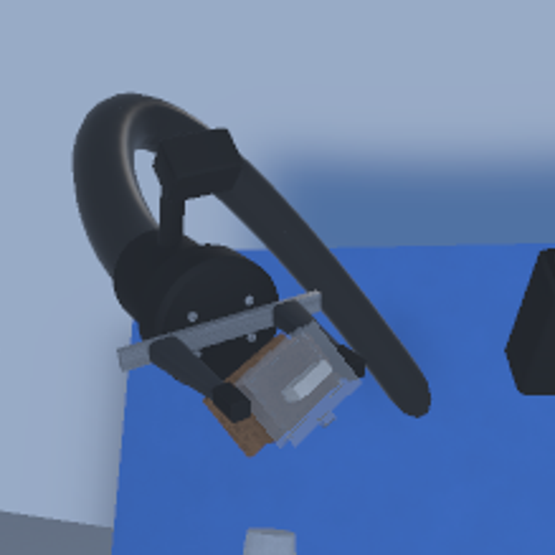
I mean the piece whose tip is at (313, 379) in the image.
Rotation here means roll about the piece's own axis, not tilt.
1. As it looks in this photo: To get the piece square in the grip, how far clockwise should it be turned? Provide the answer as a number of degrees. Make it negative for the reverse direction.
21

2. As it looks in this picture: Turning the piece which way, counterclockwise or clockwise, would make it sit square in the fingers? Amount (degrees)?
clockwise, 21°

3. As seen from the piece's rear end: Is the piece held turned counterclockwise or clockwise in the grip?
clockwise

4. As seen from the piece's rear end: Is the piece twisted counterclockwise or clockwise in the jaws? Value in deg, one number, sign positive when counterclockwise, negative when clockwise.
-21
